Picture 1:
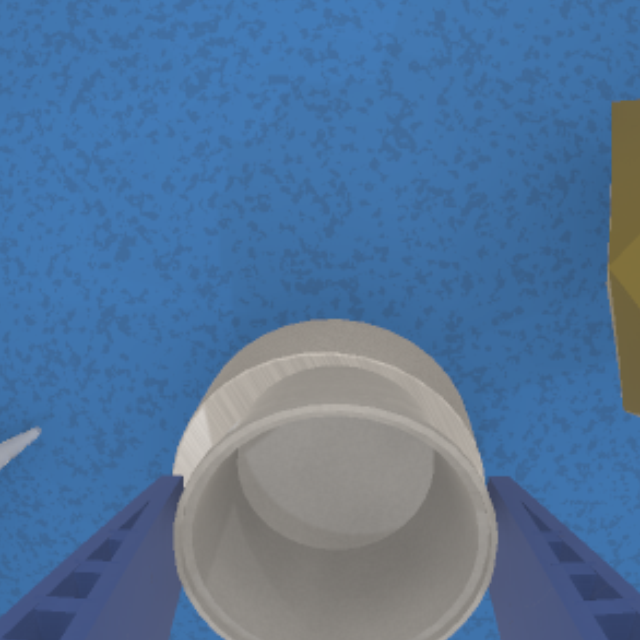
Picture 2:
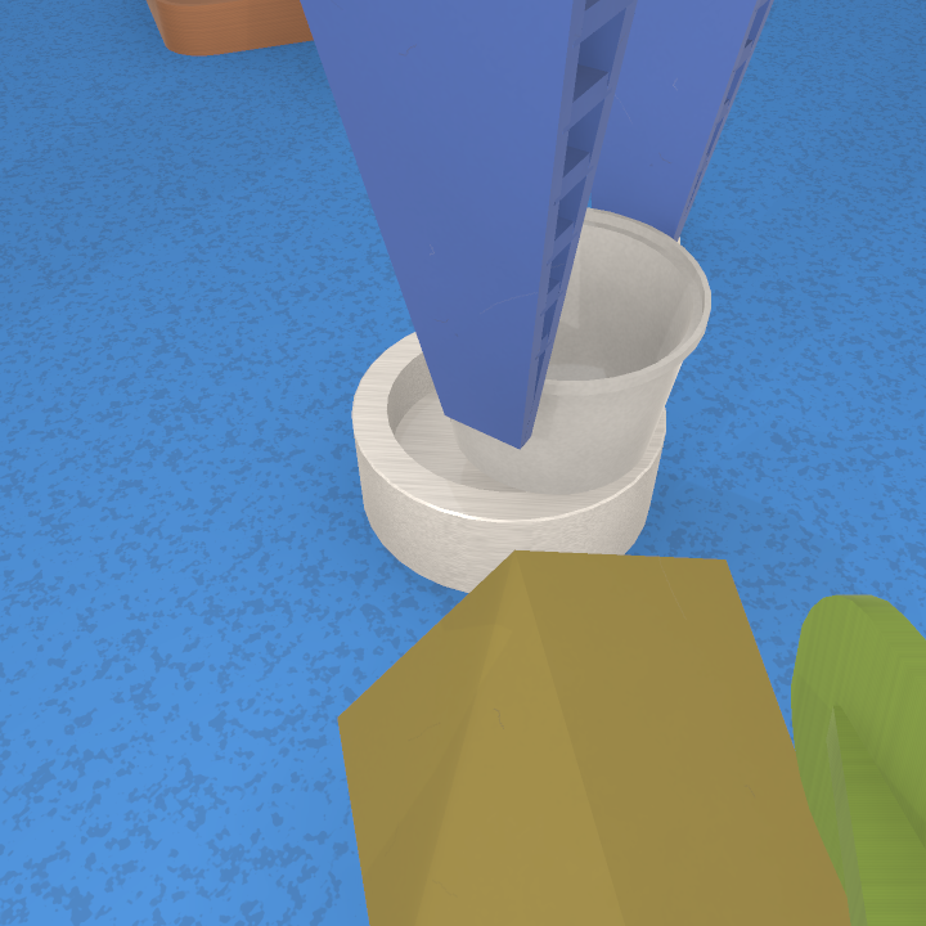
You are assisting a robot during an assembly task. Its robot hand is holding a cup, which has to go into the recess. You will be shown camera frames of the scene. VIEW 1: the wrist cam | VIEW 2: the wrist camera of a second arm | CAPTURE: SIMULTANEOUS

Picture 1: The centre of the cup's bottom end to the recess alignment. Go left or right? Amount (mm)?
left, 0.8 mm

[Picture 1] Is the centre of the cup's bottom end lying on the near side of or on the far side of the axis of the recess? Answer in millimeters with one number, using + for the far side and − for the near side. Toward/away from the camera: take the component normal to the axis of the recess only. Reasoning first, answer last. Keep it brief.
Picture 1: leading end at x=335, y=464, recess at x=326, y=505
Picture 2: leading end at x=551, y=417, recess at x=508, y=402
Let g be the gap along the axis, d the offset away from picture 1's camera, and s the offset to the right in picture 1
s ≈ 0.8 mm
In picture 1 it looks -7.7 mm out along the axis: 0.52 g + 0.85 d = -7.7
In picture 2 it looks -2.5 mm out along the axis: 0.75 g + 0.38 d - 0.54 s = -2.5
Solving: g = 2.7 mm, d = -10.7 mm
Answer: -10.7

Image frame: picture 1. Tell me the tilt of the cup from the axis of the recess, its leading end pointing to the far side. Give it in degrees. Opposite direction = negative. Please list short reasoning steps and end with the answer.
If it were straight, the cup would be seen about 28° from end-on
It's seen about 26° from end-on
Its tail end leans 28 - 26 = 2° to the near side, so its leading end points to the far side
Answer: 2

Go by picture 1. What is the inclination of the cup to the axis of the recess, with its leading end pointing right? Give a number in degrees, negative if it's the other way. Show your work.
Leading end at x=335, y=464
30 mm back along its center line: x=335, y=555
If it were straight, that would be at x=325, y=559
The difference has a component of 9.4 px right
At about 6.89 px/mm, that's 9.4 / 6.89 = 1.4 mm
Its tail end leans asin(1.4 / 30) = 3° that way, so its leading end points left
Answer: -3
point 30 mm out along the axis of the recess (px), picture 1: x=315, y=603
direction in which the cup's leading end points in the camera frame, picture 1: [0.01, -0.42, 0.91]
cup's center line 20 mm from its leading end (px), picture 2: x=558, y=335
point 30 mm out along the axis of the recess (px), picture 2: x=513, y=272
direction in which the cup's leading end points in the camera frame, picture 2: [0.01, 0.66, 0.75]
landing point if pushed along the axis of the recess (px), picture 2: x=550, y=427
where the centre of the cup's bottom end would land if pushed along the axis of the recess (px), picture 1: x=336, y=457

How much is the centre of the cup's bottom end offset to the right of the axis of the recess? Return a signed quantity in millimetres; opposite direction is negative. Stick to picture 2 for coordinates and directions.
8.4

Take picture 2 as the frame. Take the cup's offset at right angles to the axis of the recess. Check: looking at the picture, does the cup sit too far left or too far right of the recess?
Too far right
